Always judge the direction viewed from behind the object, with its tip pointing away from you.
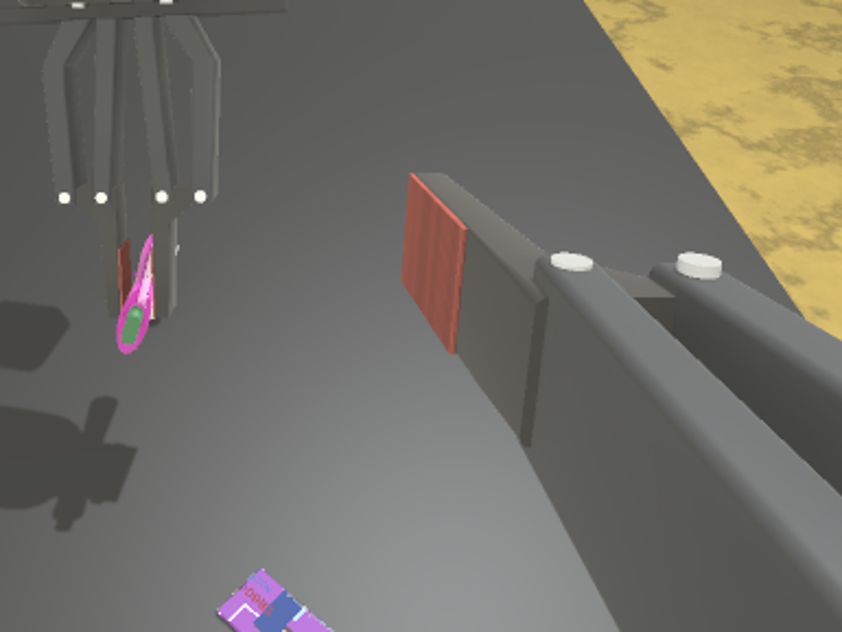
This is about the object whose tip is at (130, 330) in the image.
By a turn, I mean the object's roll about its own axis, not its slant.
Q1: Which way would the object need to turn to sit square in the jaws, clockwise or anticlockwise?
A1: clockwise

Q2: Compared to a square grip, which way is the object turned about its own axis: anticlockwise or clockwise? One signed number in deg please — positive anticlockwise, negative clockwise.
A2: +19.4
